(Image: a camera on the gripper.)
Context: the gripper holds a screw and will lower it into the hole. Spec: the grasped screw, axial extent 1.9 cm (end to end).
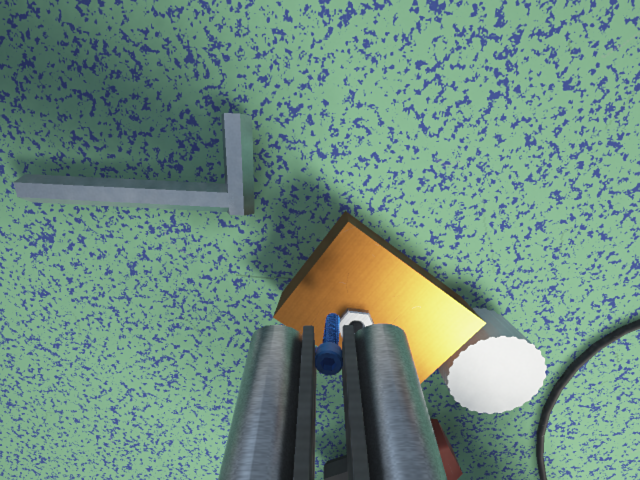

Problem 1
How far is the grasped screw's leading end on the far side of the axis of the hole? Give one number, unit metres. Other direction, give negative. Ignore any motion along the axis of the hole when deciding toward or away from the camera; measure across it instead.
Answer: -0.0081
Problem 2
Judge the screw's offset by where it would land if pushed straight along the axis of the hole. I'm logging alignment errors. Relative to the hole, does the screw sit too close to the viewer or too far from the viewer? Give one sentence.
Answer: It sits too close to the viewer.
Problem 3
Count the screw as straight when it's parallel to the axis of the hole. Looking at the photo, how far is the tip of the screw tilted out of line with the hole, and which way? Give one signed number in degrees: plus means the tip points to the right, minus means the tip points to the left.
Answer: 3°
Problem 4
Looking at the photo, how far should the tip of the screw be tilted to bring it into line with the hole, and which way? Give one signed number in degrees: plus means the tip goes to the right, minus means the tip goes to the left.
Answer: -3°
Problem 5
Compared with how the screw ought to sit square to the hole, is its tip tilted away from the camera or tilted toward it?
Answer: Away from the camera
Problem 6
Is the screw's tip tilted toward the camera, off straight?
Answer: No.
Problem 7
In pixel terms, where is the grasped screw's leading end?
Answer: [332, 319]
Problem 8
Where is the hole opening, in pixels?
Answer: [356, 328]
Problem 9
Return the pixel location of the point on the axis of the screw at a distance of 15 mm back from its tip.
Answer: [329, 352]
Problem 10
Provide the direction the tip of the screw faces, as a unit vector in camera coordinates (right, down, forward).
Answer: [0.10, -0.22, 0.97]
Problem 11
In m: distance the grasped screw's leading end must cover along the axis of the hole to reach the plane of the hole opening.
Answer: 0.0068 m
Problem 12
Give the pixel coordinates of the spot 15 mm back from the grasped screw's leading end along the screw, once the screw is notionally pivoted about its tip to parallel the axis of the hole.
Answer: [333, 356]
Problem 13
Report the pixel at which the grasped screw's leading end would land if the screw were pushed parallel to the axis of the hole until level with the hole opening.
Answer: [332, 306]
